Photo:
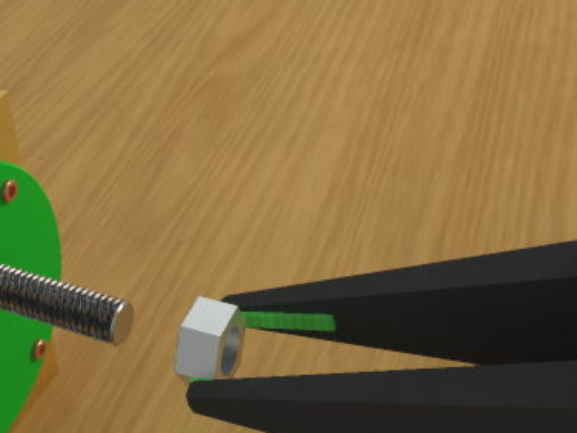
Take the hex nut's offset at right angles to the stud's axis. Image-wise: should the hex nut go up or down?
Down
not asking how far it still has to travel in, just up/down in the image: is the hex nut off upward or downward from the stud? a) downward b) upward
b
